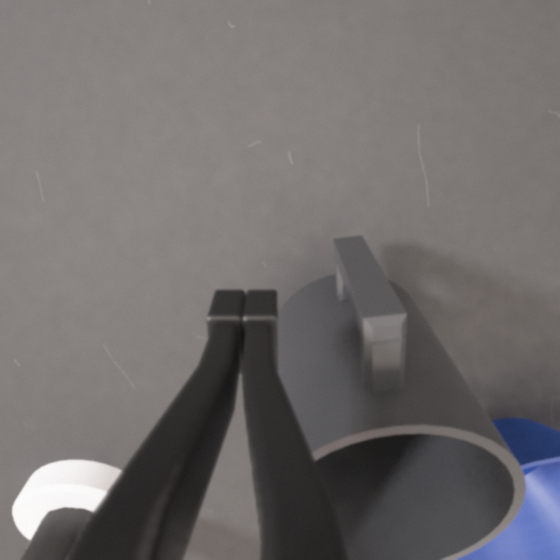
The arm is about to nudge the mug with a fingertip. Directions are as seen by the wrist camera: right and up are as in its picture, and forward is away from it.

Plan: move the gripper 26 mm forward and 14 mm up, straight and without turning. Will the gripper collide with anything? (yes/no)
no
